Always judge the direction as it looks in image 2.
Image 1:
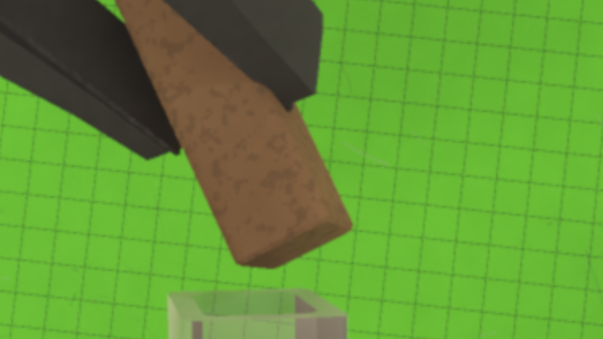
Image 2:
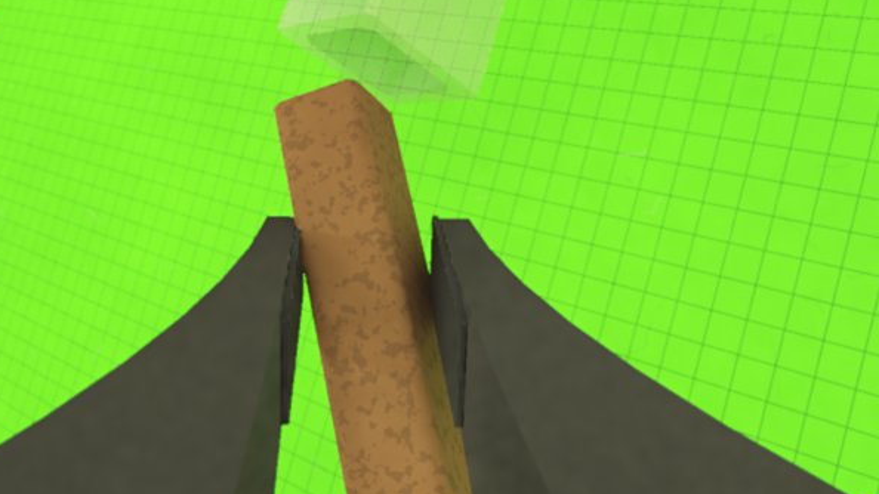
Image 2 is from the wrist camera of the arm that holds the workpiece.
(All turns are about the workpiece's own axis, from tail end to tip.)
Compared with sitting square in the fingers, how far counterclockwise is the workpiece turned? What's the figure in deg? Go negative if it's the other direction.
21
